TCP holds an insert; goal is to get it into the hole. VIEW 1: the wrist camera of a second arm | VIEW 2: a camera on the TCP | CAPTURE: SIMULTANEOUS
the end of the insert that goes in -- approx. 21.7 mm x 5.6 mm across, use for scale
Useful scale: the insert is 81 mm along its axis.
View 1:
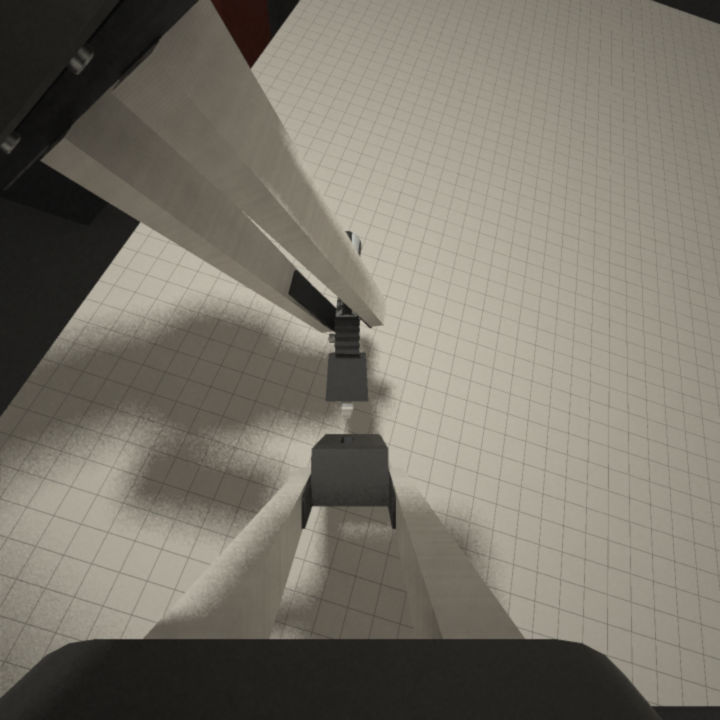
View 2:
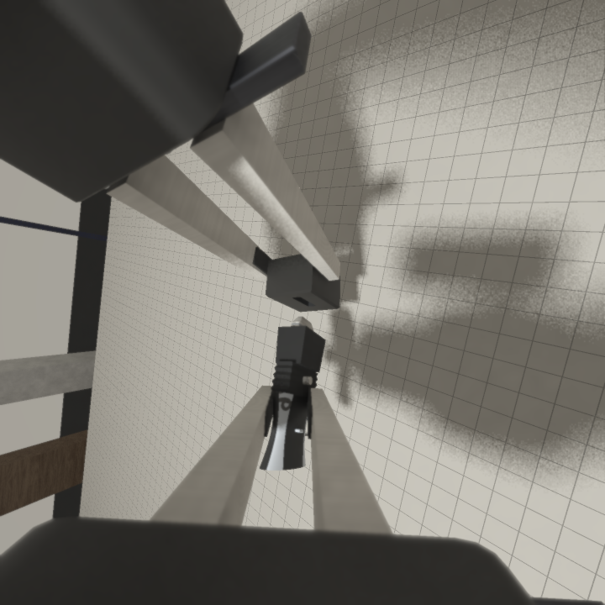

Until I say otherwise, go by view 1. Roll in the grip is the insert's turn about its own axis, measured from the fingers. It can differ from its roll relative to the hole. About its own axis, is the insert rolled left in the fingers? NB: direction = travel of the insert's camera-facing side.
no
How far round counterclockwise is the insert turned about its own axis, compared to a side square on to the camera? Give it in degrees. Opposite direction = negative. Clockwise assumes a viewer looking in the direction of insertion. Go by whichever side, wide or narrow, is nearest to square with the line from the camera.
-2
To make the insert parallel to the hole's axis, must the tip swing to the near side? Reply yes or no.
yes
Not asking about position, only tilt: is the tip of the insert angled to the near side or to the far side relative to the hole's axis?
far side
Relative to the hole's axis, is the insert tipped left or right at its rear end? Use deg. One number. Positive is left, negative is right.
0
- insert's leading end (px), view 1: (347, 415)
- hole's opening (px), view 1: (347, 439)
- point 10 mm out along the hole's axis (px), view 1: (347, 418)
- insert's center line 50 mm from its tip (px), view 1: (348, 312)
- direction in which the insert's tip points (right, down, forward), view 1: [-0.01, 1.00, 0.04]
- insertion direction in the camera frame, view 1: [0.00, 0.99, -0.12]
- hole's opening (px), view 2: (304, 301)
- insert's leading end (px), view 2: (304, 319)
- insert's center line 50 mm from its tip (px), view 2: (293, 402)
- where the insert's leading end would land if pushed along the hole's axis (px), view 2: (305, 302)
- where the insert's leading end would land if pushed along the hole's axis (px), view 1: (347, 439)
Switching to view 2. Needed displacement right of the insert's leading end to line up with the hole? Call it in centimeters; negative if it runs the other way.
-0.08
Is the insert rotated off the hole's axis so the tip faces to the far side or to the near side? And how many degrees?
far side, 8°
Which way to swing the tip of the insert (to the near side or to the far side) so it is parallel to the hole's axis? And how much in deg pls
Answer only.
near side, 8°
